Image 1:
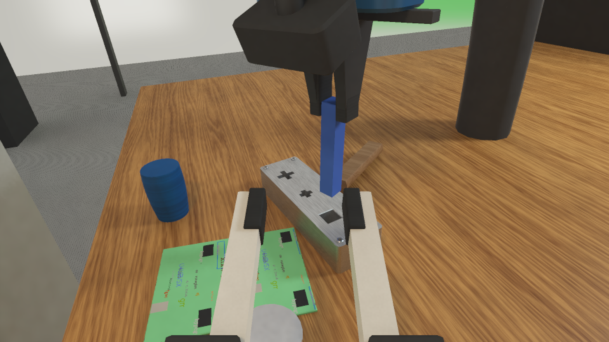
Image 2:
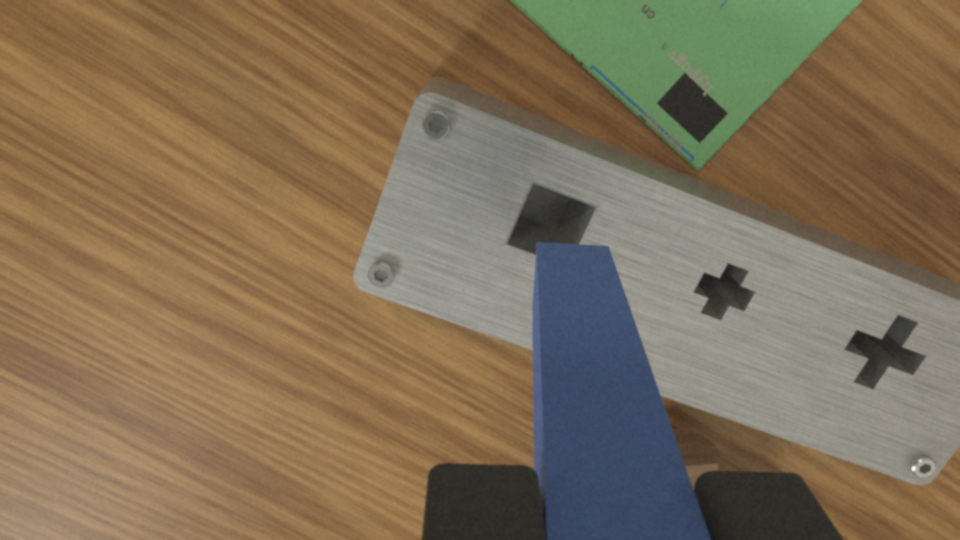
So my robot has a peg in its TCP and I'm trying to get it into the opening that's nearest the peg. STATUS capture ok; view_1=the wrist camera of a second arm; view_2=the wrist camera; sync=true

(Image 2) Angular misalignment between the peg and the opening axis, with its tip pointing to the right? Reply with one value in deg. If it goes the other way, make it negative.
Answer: +3
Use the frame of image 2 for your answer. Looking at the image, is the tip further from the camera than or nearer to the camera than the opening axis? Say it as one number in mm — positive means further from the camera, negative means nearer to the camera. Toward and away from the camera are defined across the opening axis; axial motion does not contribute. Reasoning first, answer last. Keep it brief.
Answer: Image 2: tip at (569, 276), opening at (551, 226)
Image 1: tip at (330, 191), opening at (330, 216)
Let g be the gap along the axis, d the offset away from image 2's camera, and s the offset to the right in image 2
s ≈ 0.3 mm
In image 2 it looks 9.3 mm out along the axis: 0.32 g + 0.95 d = 9.3
In image 1 it looks 19.9 mm out along the axis: 0.79 g + 0.59 d + 0.17 s = 19.9
Solving: g = 23.8 mm, d = 1.8 mm
Answer: +1.8
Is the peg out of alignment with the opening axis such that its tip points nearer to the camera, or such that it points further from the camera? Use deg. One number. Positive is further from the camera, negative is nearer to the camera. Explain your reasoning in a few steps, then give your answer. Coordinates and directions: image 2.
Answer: Tip at (569, 276)
50 mm back along its center line: (593, 431)
If it were straight, that would be at (624, 443)
The difference has a component of 19.2 px nearer to the camera
At about 7.61 px/mm, that's 19.2 / 7.61 = 2.5 mm
Its tail end leans asin(2.5 / 50) = 3° that way, so its tip points further from the camera
Answer: +3
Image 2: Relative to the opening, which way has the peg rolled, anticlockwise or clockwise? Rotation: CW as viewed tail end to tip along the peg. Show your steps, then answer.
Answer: Across its tip, its midline runs from (537, 274) to (602, 278)
Matched to the opening, that would run from (539, 264) to (599, 288)
So it's rolled about 19° anticlockwise
Answer: anticlockwise
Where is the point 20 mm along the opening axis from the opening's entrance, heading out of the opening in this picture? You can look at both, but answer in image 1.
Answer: (330, 196)
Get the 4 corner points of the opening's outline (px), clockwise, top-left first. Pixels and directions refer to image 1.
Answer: (318, 214), (332, 209), (342, 217), (328, 223)
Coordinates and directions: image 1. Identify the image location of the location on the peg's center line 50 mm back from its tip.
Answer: (332, 137)
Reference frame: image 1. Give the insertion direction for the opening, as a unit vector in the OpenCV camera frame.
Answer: [0.05, 0.86, 0.51]
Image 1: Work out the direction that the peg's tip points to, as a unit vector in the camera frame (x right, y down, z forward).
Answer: [0.01, 0.83, 0.56]
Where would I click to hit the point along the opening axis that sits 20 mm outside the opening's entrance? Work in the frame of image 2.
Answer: (562, 260)
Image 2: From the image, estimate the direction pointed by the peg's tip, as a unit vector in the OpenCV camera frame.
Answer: [0.06, -0.33, 0.94]
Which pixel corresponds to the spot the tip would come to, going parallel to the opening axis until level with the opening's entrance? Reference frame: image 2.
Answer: (555, 234)
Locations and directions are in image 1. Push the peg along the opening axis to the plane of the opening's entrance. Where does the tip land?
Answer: (330, 214)
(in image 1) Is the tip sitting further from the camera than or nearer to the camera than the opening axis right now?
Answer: further
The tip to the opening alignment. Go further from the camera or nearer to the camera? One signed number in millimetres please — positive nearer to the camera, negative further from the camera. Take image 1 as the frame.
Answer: +1.8
